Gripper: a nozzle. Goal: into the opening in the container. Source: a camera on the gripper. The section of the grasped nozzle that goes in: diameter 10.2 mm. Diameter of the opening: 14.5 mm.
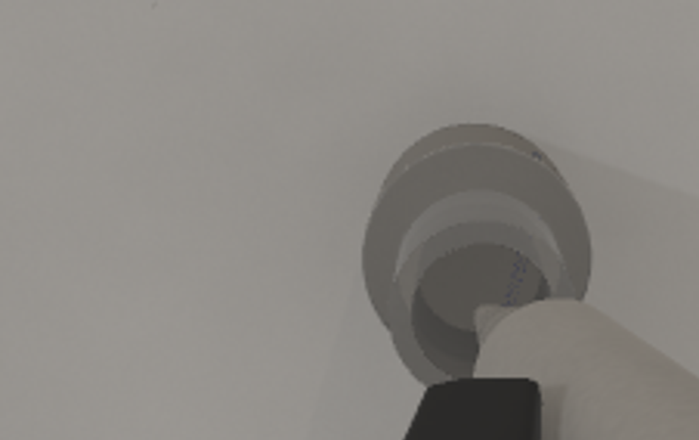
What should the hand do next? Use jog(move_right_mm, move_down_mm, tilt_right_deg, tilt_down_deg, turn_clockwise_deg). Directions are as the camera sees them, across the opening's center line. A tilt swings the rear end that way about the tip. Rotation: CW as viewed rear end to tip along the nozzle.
jog(0.1, 2.2, -11, 0, 0)
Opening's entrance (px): (483, 313)
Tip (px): (484, 315)
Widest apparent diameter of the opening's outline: 143 px
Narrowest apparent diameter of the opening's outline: 139 px
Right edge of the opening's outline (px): (554, 311)
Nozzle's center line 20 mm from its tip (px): (537, 364)
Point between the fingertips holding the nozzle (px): (661, 393)
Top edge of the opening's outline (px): (482, 243)
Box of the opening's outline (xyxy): [411, 243, 554, 382]
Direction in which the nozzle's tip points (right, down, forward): [-0.33, -0.12, 0.94]
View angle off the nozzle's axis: 16.9°
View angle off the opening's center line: 11.9°
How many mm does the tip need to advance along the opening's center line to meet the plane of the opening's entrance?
Hard to tell when looking along the axis: about 1 to 17 mm. A side view would help.
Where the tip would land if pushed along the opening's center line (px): (482, 291)
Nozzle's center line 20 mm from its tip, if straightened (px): (490, 367)
